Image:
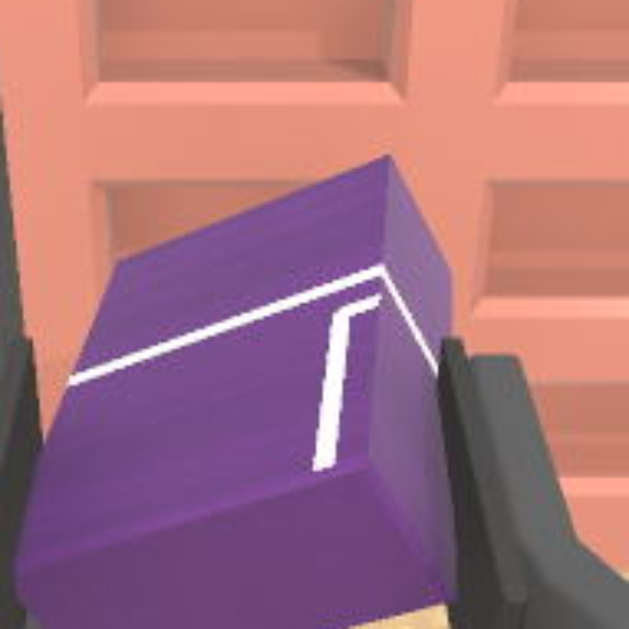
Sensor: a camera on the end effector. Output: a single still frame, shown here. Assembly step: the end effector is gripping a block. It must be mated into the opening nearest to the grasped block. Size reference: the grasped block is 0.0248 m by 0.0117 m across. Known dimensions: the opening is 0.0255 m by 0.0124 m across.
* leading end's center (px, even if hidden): [282, 263]
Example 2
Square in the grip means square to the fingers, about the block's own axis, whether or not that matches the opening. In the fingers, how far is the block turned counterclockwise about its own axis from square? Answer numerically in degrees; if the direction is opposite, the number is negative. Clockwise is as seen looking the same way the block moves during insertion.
28
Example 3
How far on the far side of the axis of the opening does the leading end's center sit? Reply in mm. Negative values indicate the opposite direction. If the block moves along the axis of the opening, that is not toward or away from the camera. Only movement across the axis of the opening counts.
-6.5
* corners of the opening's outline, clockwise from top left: [103, 193], [384, 193], [376, 306], [110, 306]
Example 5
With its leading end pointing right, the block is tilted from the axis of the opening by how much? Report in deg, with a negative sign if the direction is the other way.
8
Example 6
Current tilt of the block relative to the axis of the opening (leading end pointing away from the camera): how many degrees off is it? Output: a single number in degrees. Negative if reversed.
-1
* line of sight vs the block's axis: 34°
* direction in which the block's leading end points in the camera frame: [0.14, -0.51, 0.85]
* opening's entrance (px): [243, 251]
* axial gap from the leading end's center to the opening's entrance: 12.6 mm
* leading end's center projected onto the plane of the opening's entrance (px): [277, 188]
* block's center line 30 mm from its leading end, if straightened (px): [297, 525]
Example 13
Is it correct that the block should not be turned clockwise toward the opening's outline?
No
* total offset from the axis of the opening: 7.3 mm
